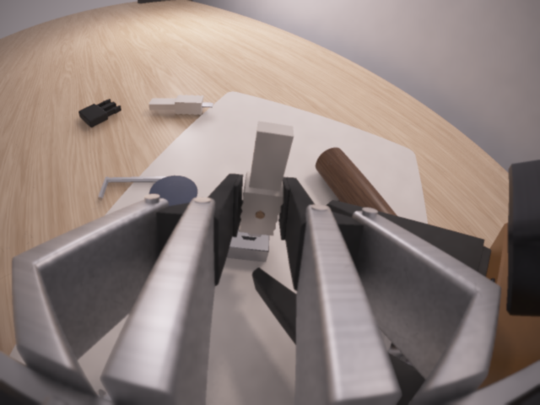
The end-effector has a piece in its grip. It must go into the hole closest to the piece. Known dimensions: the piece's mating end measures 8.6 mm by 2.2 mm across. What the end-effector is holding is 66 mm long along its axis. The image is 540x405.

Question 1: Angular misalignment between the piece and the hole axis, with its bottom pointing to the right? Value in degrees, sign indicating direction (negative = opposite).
0
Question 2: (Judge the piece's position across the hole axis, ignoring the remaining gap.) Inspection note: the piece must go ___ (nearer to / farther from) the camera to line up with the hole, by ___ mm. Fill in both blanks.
Farther from, 4 mm
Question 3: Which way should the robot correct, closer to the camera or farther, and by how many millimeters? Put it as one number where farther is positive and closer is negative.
+4 mm
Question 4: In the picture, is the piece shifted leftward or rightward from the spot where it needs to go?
It's shifted rightward.
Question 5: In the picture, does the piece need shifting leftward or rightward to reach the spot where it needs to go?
It needs shifting leftward.
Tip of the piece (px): (254, 234)
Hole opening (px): (249, 238)
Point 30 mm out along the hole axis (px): (254, 203)
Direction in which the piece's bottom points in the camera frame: [-0.15, 0.66, 0.73]
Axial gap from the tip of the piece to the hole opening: 10 mm
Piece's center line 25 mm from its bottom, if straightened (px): (260, 203)
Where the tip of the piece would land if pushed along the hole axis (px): (252, 244)
